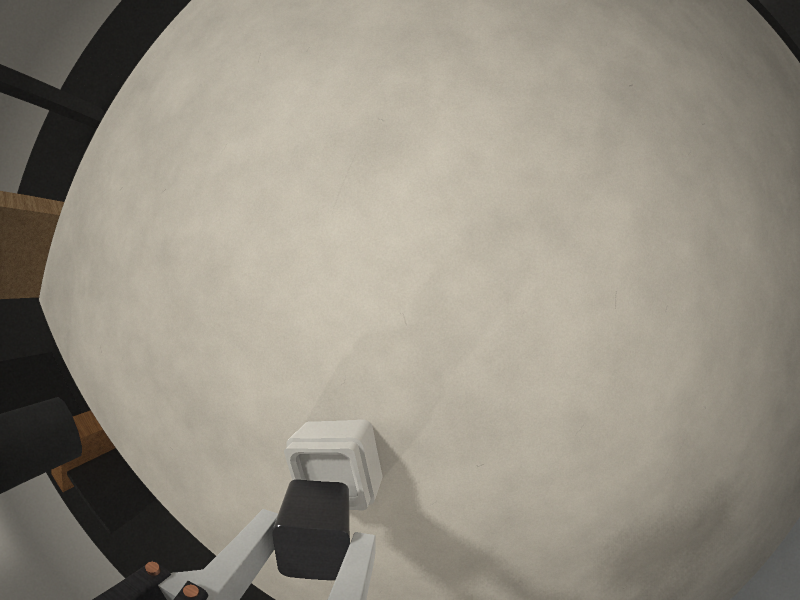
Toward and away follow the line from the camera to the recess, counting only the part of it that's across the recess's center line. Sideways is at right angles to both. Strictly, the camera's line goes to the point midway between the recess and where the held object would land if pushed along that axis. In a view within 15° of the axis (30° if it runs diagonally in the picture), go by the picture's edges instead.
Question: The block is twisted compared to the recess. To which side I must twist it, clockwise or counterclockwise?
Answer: Counterclockwise
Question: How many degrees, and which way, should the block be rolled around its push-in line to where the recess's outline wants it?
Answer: 12° counterclockwise.
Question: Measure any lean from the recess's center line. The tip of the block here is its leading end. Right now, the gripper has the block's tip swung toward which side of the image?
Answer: Left
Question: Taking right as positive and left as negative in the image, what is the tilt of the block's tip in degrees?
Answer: -11°
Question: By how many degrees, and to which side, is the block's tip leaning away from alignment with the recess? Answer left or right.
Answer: 11 degrees, left
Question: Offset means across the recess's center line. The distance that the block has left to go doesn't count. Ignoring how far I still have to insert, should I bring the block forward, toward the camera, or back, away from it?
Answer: I should bring it forward.
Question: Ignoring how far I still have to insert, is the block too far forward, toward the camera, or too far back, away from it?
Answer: It's too far back.
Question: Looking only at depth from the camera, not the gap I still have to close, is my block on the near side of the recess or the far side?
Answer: It's on the far side.
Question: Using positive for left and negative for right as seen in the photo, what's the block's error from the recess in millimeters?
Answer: -3 mm
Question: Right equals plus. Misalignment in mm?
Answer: 3 mm
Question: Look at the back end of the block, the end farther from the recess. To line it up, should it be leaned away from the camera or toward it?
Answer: Away
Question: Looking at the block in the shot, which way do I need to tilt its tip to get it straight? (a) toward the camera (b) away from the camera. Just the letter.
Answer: a
